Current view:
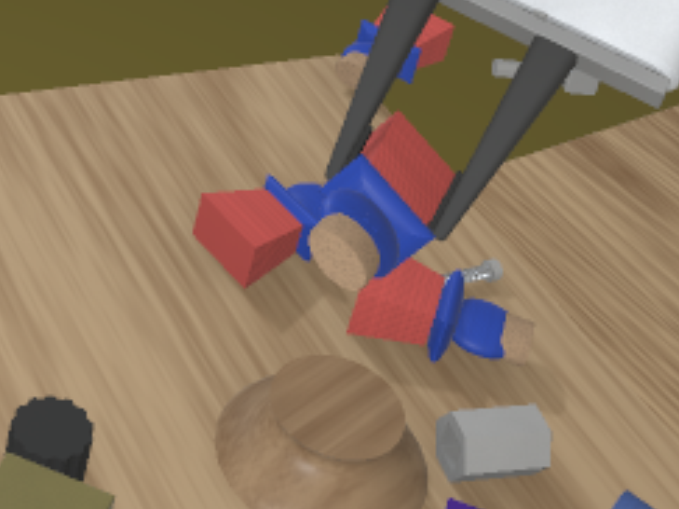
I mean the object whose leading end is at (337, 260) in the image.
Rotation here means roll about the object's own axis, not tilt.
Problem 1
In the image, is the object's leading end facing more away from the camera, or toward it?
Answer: toward
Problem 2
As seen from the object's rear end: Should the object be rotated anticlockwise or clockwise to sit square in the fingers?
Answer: clockwise
